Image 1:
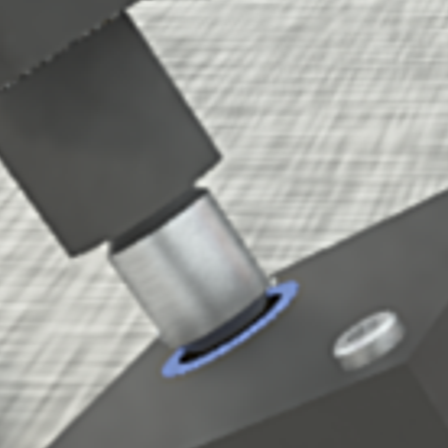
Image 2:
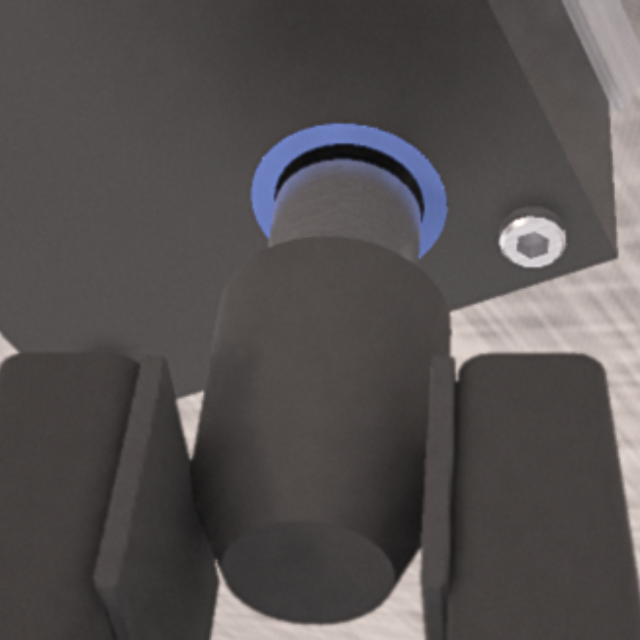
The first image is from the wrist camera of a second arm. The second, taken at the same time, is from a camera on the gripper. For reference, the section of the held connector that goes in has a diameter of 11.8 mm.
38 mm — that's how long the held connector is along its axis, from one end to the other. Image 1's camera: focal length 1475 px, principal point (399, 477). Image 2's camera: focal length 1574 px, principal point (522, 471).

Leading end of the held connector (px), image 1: (229, 327)
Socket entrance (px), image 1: (230, 328)
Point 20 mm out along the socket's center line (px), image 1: (109, 153)
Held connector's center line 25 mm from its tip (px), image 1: (77, 106)
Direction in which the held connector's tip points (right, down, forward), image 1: [0.52, 0.79, 0.33]
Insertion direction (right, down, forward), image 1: [0.52, 0.79, 0.33]
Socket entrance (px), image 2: (349, 203)
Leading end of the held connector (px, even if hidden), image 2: (349, 204)
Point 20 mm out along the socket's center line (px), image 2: (329, 381)
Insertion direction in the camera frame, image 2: [0.00, -0.76, 0.65]
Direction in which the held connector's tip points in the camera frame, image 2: [0.00, -0.76, 0.65]
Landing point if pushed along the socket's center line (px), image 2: (349, 203)
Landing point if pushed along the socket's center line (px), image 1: (230, 328)
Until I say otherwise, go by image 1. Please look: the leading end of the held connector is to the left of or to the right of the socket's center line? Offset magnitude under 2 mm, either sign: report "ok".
ok
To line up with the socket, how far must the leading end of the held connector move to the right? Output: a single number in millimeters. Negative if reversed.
0.0
